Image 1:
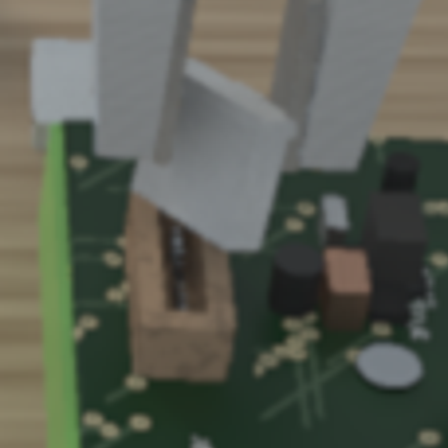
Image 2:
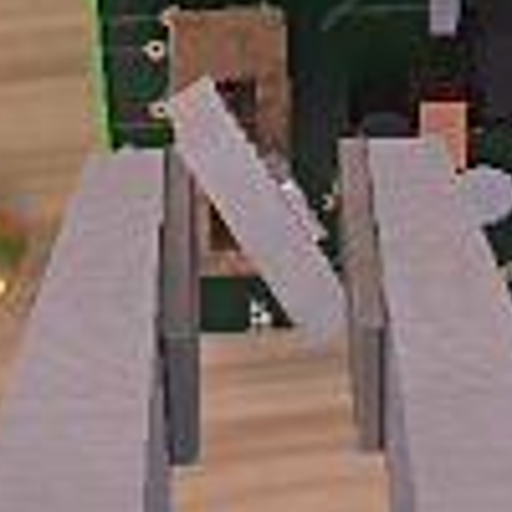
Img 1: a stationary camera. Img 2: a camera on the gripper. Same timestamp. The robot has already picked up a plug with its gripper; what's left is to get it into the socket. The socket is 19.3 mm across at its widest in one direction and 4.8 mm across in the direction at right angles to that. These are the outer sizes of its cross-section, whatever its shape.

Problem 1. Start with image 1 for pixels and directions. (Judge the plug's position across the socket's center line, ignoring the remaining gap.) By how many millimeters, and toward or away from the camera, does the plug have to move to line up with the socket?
2 mm toward the camera.
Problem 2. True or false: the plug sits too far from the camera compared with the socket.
True
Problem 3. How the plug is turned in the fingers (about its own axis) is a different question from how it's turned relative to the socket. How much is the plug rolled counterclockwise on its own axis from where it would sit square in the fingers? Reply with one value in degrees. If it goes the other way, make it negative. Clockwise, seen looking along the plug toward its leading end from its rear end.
+30
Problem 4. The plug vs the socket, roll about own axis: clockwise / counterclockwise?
counterclockwise
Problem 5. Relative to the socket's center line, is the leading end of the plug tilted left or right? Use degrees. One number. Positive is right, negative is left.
-5
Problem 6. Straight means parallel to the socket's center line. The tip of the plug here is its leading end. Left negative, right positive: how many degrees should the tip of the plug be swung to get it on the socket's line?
5°
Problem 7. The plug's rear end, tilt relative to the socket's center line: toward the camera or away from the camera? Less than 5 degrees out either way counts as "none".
away
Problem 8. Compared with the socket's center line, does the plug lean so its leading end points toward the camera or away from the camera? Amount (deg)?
20 degrees toward
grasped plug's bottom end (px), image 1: (193, 220)
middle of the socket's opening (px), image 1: (182, 258)
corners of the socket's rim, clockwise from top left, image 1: (156, 204), (198, 207), (208, 313), (165, 311)
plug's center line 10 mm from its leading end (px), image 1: (214, 138)
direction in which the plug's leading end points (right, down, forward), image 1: [-0.20, 0.91, 0.36]
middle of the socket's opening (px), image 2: (233, 168)
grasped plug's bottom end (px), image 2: (243, 173)
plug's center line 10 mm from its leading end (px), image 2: (260, 210)
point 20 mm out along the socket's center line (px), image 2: (235, 318)
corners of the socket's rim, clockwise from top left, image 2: (201, 81), (256, 79), (263, 250), (211, 252)
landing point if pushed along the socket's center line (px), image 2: (243, 148)
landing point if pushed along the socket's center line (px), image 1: (189, 246)
